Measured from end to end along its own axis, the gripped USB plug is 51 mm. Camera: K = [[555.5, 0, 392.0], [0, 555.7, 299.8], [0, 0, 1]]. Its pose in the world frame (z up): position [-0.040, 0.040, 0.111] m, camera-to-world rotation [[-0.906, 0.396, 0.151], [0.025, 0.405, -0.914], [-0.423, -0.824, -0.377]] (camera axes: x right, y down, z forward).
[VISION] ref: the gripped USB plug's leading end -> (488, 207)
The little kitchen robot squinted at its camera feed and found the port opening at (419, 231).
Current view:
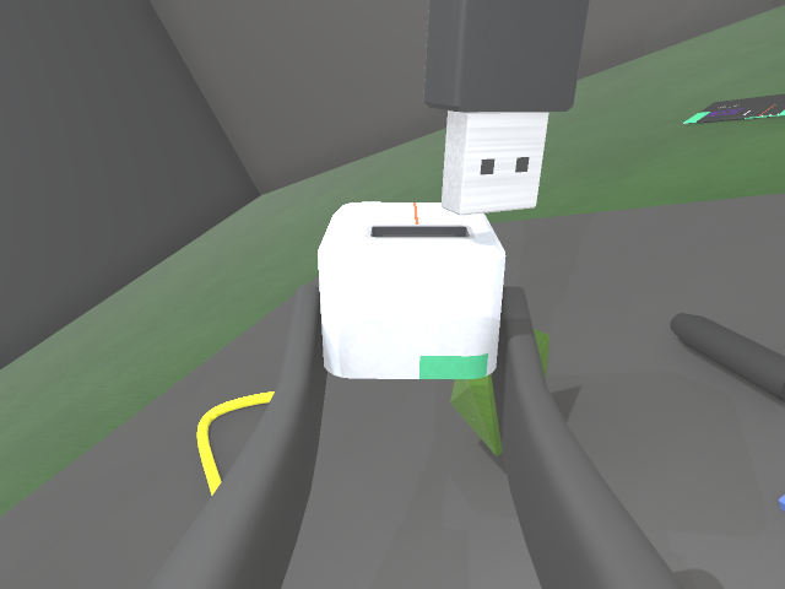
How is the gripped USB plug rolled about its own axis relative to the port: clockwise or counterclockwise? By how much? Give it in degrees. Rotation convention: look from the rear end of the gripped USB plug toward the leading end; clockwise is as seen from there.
counterclockwise, 28°
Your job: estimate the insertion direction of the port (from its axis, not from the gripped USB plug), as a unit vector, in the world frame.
[0.42, 0.01, -0.91]
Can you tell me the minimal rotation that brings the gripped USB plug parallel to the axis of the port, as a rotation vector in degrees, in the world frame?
[0, 2, 0]
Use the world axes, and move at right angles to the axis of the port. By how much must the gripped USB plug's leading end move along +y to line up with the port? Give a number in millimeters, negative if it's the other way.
-1
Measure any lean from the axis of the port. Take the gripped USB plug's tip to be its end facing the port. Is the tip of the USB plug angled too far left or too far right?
Too far left
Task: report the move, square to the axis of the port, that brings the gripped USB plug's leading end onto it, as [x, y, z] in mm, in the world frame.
[8.0, -0.7, 3.7]
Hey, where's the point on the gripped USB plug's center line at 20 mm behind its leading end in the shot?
(507, 35)
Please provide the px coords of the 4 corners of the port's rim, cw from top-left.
(372, 226), (466, 226), (470, 237), (370, 237)
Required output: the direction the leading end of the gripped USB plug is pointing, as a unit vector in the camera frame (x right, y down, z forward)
[-0.03, 0.92, 0.39]
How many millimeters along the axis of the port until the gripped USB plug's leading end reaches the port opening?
3 mm
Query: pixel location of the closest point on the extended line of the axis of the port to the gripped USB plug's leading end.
(420, 206)
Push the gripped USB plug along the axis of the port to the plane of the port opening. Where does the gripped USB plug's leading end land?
(487, 232)
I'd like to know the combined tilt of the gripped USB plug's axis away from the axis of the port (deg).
2°
